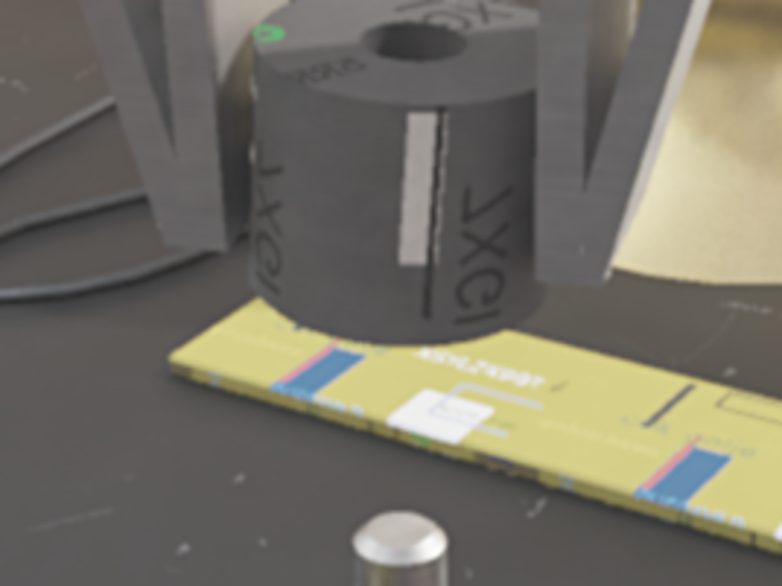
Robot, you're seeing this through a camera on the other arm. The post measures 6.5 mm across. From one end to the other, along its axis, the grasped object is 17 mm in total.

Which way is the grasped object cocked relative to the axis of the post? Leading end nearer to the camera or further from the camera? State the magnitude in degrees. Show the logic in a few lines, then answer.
Leading end at (398, 278)
10 mm back along its center line: (407, 144)
If it were straight, that would be at (397, 143)
The difference has a component of 1.5 px nearer to the camera
At about 5.63 px/mm, that's 1.5 / 5.63 = 0.3 mm
Its rear end leans asin(0.3 / 10) = 2° that way, so its leading end points further from the camera
Final answer: further, 2°
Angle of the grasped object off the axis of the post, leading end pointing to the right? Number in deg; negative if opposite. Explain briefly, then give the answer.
Leading end at (398, 278)
10 mm back along its center line: (407, 144)
If it were straight, that would be at (397, 143)
The difference has a component of 9.4 px to the right
At about 14.82 px/mm, that's 9.4 / 14.82 = 0.6 mm
Its rear end leans asin(0.6 / 10) = 3° that way, so its leading end points to the left
Final answer: -3
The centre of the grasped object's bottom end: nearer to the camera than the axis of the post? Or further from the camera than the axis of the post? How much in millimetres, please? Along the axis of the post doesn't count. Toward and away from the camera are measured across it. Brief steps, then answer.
Leading end at (398, 278), post at (399, 530)
Gap along the axis ≈ 16.6 mm
Pushed straight on, it lands at (399, 484)
Its miss has a component of 45.9 px further from the camera
Scale that way ≈ 6.97 px/mm
Offset = 45.9 / 6.97 = 6.6 mm
Final answer: further, 6.6 mm
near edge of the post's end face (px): (399, 547)
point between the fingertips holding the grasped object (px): (406, 221)
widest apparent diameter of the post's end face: 67 px
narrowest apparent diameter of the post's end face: 35 px
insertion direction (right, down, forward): [0.05, 0.82, 0.57]
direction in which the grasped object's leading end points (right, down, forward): [-0.01, 0.80, 0.60]
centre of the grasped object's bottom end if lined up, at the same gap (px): (398, 320)
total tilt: 4°
